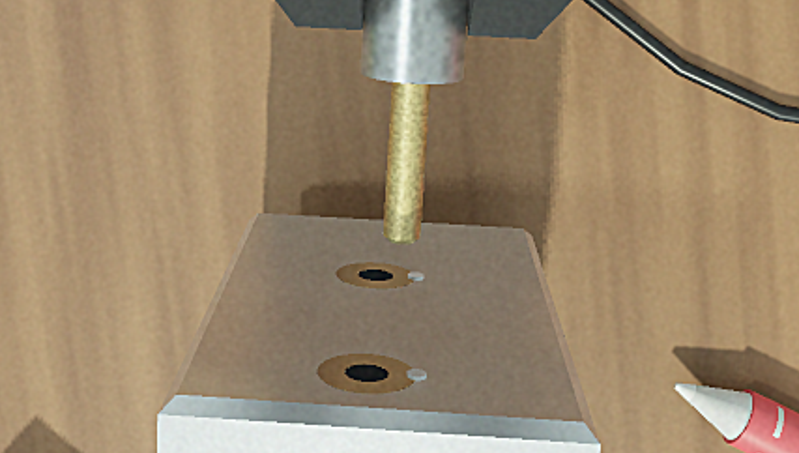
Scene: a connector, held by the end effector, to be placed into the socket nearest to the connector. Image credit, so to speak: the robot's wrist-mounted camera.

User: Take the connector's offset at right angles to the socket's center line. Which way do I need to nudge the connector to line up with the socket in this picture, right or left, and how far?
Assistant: Left, 2.9 mm
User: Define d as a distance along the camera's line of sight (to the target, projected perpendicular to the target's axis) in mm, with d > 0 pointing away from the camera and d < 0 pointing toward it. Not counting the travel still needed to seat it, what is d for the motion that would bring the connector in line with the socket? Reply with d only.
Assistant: -9.3
